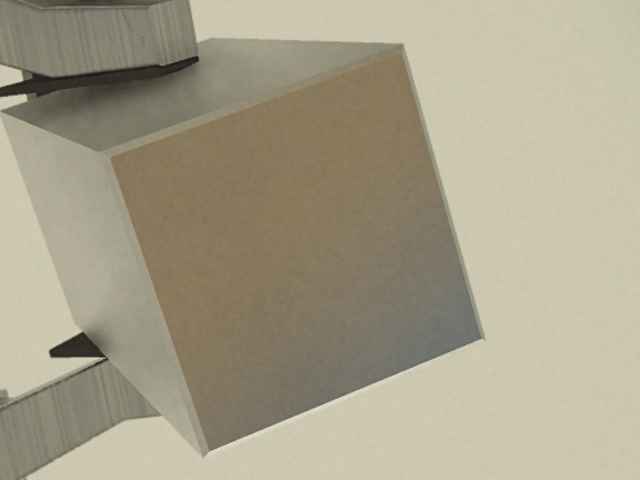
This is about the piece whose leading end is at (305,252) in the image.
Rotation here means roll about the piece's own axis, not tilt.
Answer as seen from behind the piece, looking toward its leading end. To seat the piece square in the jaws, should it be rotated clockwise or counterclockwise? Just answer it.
Counterclockwise

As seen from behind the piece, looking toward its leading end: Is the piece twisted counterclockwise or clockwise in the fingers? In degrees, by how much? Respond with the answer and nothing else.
Clockwise, 8°

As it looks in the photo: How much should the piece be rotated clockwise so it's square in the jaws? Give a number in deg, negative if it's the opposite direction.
8

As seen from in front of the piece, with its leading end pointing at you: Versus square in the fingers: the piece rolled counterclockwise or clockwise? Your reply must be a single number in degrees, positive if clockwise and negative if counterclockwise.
-8
